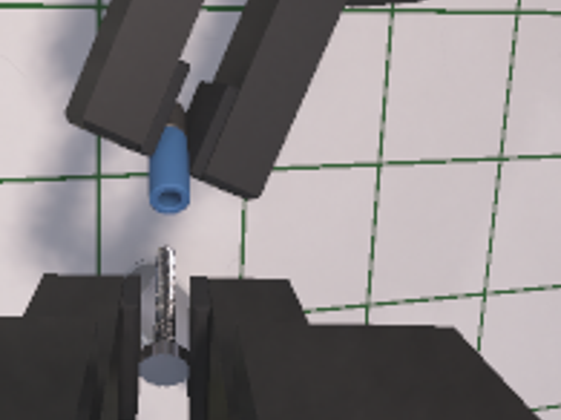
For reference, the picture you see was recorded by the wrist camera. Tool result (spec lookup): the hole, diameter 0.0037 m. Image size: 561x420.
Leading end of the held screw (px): x=166, y=252
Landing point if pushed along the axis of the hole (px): x=163, y=181
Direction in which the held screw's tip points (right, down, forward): [0.03, -0.74, 0.67]
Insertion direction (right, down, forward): [-0.01, -0.74, 0.67]
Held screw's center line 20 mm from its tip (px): x=164, y=355
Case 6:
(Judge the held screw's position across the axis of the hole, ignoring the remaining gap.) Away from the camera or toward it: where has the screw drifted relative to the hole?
Toward it
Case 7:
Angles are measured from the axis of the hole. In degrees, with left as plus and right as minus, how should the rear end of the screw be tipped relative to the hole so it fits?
-2°
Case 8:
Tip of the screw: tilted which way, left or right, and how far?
2° to the right
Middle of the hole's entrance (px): x=169, y=200
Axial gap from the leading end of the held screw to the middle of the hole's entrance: 16.4 mm
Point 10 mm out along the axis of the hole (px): x=171, y=243
